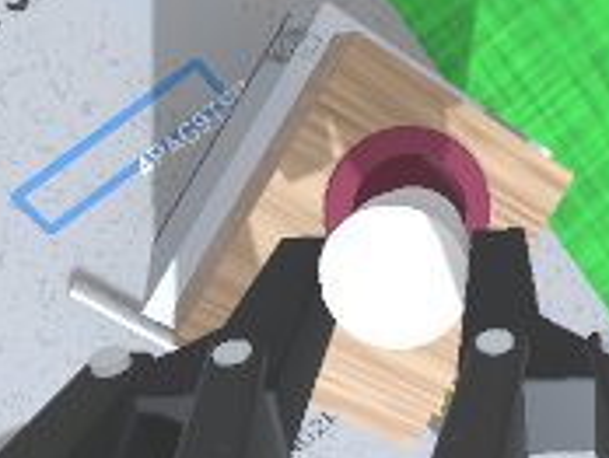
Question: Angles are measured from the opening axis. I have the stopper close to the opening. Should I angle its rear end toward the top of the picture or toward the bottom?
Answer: Top
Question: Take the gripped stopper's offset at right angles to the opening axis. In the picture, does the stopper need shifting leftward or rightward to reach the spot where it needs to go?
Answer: It needs shifting rightward.
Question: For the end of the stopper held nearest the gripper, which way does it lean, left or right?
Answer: left
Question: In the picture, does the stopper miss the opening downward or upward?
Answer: It misses downward in the picture.
